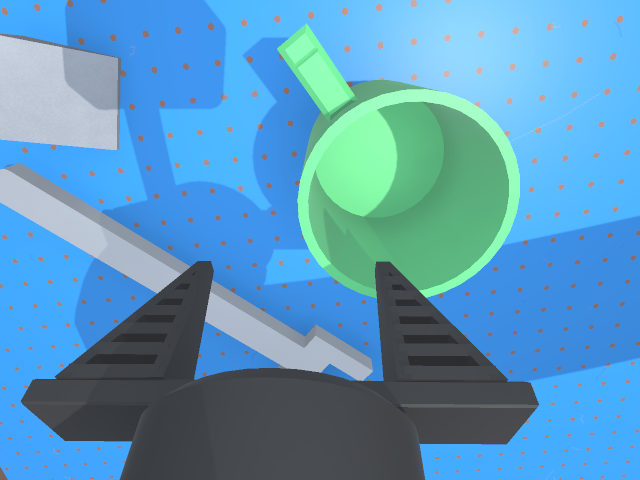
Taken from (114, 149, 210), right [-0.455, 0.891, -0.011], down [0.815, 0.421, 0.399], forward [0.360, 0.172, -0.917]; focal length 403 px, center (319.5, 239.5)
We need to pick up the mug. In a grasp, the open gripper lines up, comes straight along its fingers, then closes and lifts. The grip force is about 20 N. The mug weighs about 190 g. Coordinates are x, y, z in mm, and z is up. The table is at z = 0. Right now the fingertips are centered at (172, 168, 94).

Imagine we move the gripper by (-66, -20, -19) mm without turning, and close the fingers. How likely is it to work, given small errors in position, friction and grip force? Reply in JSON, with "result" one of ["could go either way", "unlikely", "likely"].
{"result": "unlikely"}

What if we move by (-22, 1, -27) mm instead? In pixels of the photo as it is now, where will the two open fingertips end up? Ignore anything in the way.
(255, 186) and (399, 186)
